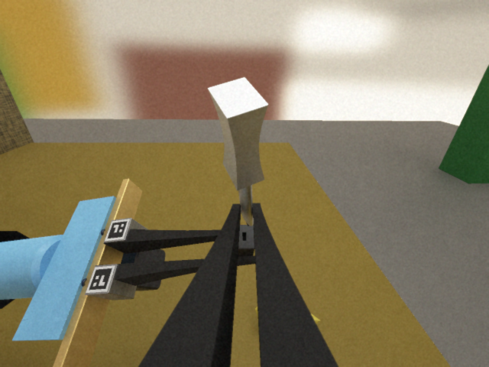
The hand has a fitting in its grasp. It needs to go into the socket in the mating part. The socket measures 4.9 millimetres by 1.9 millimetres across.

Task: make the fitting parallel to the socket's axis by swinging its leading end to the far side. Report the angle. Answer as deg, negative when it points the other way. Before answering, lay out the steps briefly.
If it were straight, the fitting would be seen about 25° from end-on
It's seen about 25° from end-on
Its rear end leans 25 - 25 = 0°
Answer: 0
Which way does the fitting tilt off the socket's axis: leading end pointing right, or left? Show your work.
Leading end at (247, 222)
50 mm back along its center line: (241, 154)
If it were straight, that would be at (253, 154)
The difference has a component of 11.6 px left
At about 3.13 px/mm, that's 11.6 / 3.13 = 3.7 mm
Its rear end leans asin(3.7 / 50) = 4° that way, so its leading end points right
Answer: Right
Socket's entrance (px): (244, 236)
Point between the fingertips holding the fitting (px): (246, 207)
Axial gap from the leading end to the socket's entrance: 19.1 mm
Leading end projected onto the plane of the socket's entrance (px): (246, 236)
